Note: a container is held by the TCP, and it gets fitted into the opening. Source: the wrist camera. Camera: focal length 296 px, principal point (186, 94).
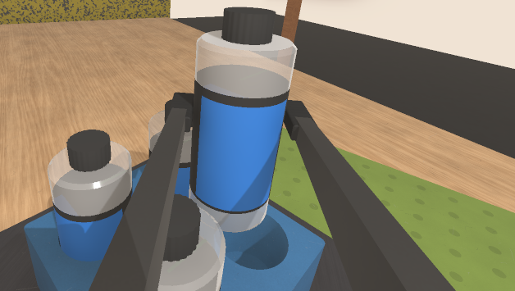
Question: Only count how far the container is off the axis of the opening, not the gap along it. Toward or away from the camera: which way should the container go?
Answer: Away from the camera
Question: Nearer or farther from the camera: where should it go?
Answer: farther
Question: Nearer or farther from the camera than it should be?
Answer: nearer
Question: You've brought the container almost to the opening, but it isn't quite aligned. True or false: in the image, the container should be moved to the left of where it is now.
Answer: False
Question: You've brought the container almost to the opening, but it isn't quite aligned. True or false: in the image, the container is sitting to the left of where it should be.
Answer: True
